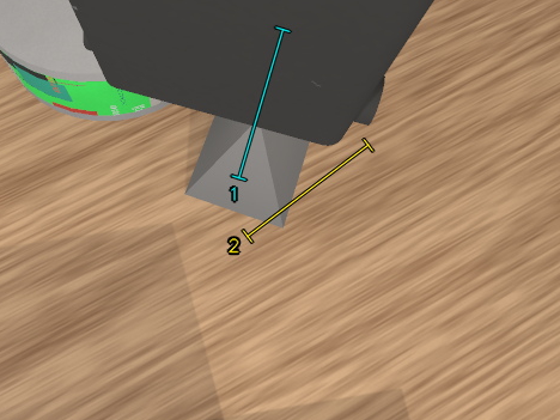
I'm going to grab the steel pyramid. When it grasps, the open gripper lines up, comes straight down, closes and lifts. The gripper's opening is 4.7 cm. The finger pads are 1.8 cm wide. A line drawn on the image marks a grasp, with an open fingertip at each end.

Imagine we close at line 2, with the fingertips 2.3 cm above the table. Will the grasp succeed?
No.
